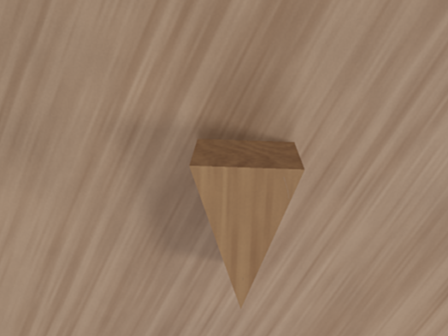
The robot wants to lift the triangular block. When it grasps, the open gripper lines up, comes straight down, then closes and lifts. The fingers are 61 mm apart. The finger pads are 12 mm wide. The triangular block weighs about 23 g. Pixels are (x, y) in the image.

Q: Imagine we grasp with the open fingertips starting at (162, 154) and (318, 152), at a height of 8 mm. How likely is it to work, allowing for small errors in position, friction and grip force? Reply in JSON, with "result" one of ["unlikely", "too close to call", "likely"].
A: {"result": "likely"}
